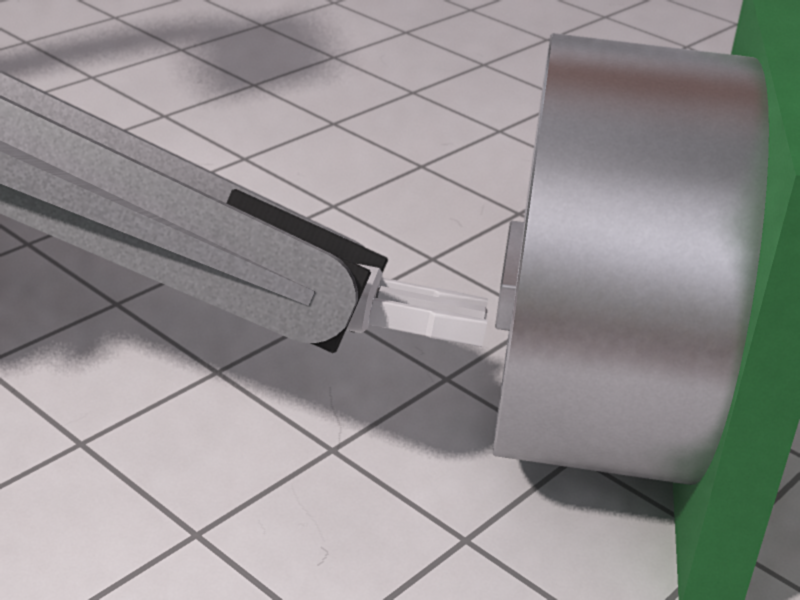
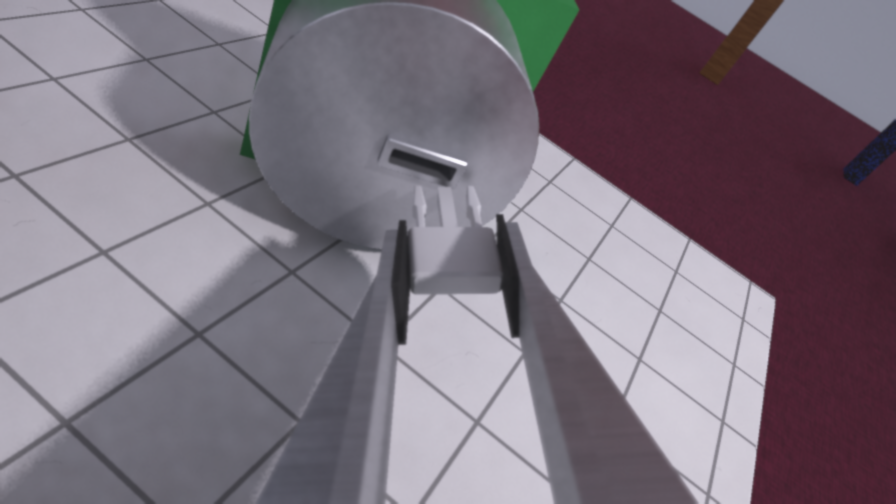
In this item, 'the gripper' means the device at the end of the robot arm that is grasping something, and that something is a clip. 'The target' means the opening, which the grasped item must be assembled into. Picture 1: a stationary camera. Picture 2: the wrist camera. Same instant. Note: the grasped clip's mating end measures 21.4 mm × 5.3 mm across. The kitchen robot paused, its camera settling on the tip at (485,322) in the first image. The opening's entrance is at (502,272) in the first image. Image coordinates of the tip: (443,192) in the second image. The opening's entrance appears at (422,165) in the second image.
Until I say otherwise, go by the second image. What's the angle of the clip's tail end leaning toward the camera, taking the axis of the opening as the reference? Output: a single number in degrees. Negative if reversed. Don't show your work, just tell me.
4

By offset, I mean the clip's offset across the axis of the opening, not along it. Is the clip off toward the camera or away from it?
away

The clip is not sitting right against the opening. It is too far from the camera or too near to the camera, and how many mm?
Too far from the camera, by 10 mm.

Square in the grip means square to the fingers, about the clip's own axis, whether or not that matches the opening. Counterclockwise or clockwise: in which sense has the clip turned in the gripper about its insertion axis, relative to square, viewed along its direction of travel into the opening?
Clockwise

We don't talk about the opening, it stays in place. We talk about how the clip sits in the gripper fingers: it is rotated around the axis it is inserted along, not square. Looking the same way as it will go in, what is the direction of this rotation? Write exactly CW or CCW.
CW

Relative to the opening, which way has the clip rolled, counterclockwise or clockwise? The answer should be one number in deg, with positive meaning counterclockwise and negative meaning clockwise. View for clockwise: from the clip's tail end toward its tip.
19

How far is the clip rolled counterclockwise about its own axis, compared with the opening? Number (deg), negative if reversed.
19

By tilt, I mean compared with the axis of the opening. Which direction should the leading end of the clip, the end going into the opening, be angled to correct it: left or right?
right

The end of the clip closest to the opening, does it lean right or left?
It leans left.
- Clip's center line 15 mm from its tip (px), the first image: (413,307)
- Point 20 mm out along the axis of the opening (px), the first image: (408,260)
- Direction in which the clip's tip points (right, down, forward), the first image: [0.98, 0.19, -0.02]
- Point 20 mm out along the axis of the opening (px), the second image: (423,205)
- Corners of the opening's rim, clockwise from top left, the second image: (393,147), (457,168), (450,182), (386,162)
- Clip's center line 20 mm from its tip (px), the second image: (449,230)
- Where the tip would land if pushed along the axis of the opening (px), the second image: (443,188)
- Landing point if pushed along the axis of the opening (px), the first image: (495,323)

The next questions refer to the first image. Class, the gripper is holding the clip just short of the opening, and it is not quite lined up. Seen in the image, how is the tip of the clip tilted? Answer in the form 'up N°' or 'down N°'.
down 3°

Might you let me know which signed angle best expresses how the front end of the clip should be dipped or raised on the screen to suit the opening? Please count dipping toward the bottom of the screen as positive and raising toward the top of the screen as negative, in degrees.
-3°
